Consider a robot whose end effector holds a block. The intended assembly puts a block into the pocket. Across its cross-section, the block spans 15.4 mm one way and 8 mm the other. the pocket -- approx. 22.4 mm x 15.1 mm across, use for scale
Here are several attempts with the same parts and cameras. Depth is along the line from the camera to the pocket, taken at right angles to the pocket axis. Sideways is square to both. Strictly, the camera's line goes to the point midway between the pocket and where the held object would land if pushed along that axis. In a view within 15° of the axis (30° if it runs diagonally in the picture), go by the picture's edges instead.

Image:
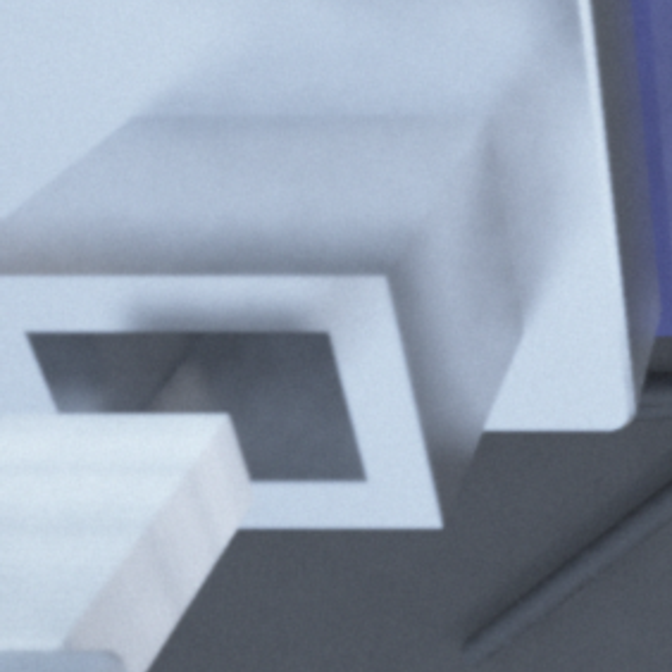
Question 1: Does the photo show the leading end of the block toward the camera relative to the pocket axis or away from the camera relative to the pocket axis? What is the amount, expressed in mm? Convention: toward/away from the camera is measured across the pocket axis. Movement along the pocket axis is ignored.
0.4 mm toward
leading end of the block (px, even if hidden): [141, 448]
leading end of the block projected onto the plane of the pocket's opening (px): [183, 395]

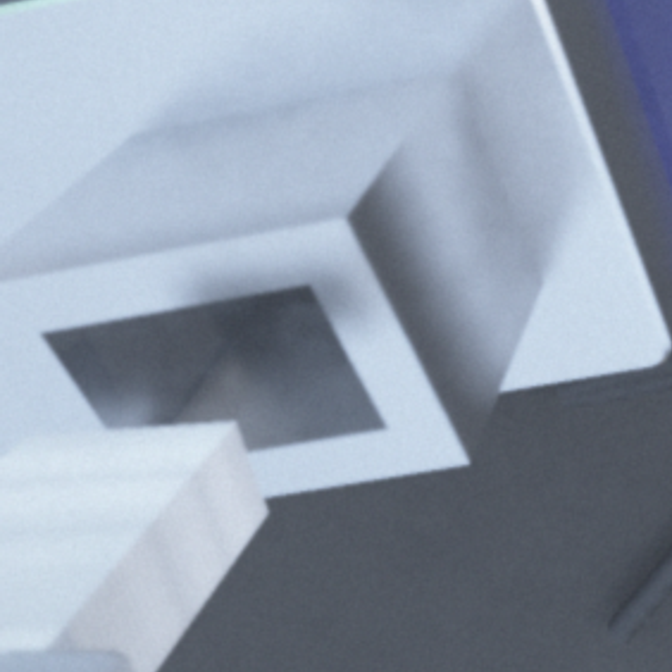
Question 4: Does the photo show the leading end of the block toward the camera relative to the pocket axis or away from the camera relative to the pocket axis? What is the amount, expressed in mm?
0.3 mm toward
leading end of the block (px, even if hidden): [156, 465]
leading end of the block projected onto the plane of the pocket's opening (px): [220, 380]

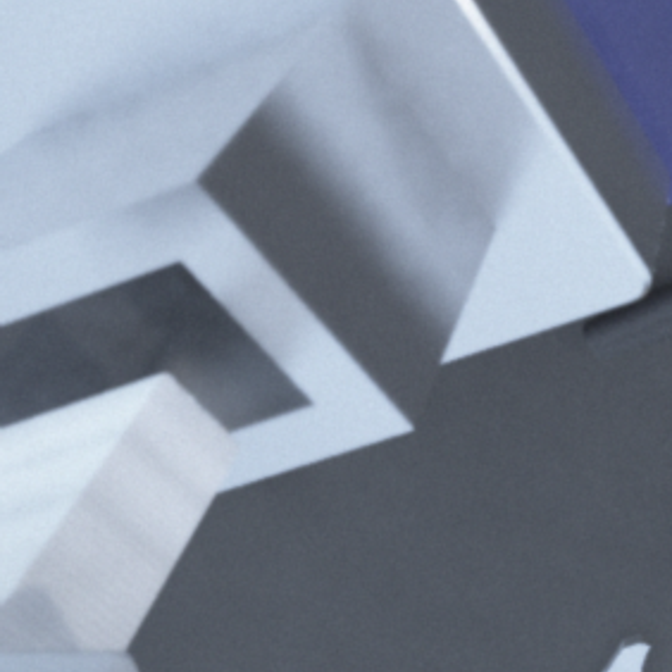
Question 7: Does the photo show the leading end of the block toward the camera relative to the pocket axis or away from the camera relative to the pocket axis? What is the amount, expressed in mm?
1.0 mm away
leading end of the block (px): [119, 432]
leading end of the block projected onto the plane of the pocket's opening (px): [141, 400]

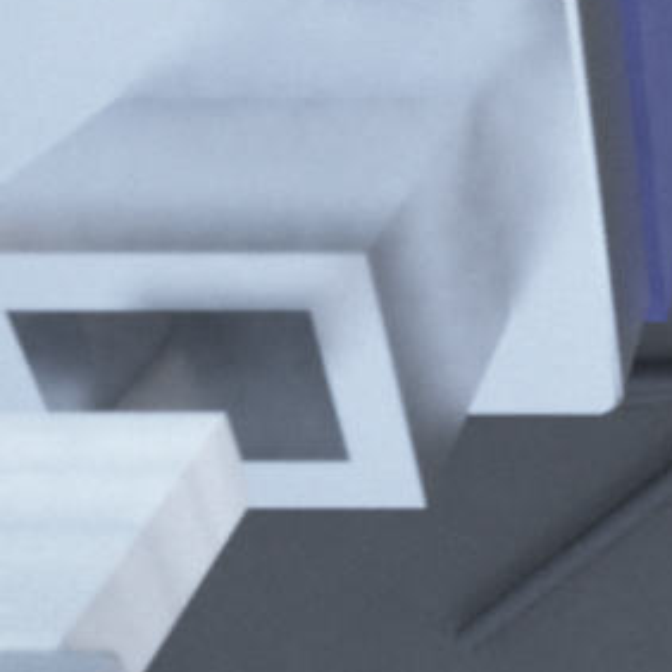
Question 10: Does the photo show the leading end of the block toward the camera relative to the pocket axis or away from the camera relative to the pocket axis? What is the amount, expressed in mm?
0.0 mm
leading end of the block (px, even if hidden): [138, 447]
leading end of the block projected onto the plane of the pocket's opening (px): [184, 388]

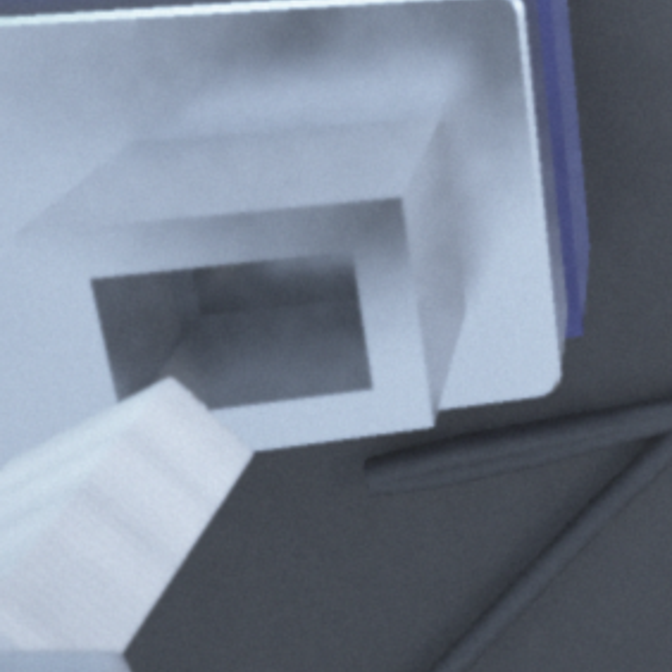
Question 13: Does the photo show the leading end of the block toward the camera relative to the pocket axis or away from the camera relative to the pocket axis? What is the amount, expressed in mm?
6.4 mm toward
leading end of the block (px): [138, 447]
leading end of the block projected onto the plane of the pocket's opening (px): [257, 276]

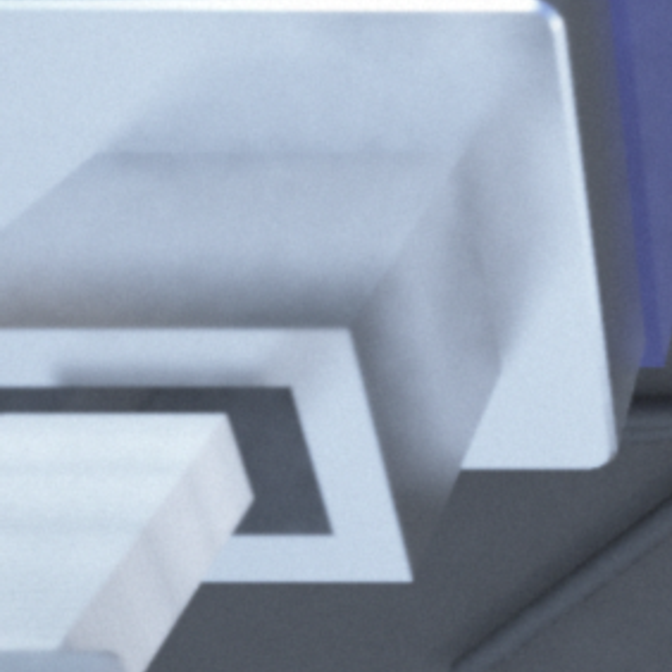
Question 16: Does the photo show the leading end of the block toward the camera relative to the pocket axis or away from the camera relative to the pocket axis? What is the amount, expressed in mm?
2.4 mm toward
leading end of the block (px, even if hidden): [138, 447]
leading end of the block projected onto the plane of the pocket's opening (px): [150, 432]
